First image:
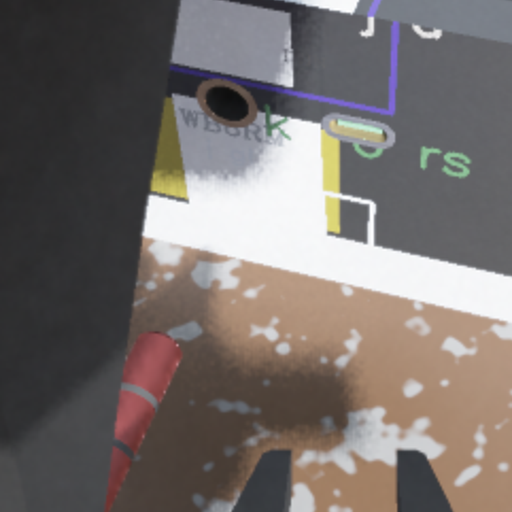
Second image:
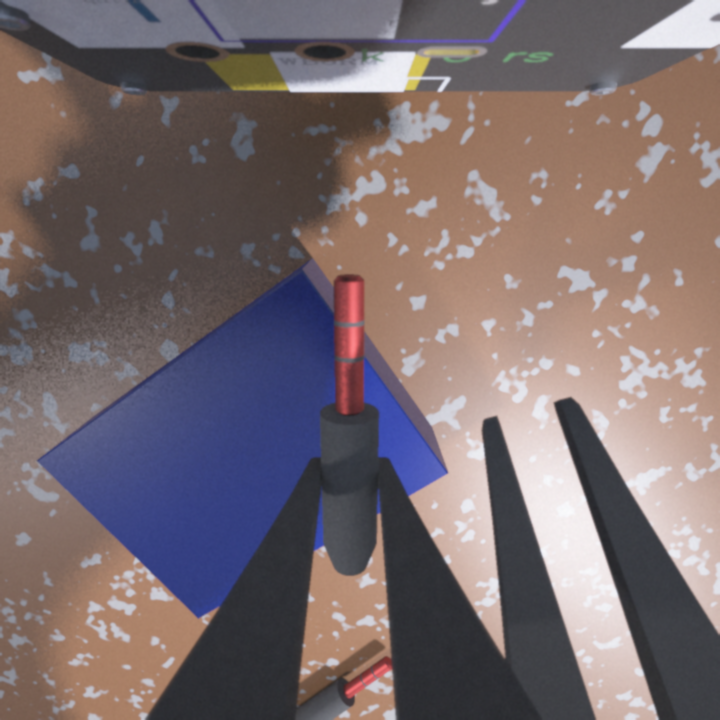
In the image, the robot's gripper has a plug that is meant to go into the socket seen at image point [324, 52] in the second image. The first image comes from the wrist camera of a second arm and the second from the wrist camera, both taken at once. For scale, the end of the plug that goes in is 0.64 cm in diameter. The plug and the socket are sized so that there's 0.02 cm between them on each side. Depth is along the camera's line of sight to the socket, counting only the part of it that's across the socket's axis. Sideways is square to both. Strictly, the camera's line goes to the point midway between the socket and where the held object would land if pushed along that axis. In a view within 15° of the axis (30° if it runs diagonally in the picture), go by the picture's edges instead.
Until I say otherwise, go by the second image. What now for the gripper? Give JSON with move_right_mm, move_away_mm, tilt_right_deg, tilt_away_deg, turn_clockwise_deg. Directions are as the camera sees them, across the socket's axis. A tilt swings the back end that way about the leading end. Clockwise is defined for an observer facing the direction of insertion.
{"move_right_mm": -3.9, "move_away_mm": -9.4, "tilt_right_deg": 0, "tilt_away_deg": 0, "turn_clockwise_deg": 0}
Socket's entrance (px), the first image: (227, 103)
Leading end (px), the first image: (162, 341)
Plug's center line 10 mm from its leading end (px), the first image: (131, 404)
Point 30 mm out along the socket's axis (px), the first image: (146, 256)
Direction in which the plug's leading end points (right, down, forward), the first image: [0.28, -0.73, 0.62]
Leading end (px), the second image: (348, 275)
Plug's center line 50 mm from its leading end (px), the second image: (349, 490)
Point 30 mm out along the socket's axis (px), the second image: (328, 247)
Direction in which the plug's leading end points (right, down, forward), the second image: [0.00, -0.95, -0.31]
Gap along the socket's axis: 36 mm
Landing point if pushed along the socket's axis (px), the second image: (348, 69)
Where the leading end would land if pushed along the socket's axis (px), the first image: (253, 153)
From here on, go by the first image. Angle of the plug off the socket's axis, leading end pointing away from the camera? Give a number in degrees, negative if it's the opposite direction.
0
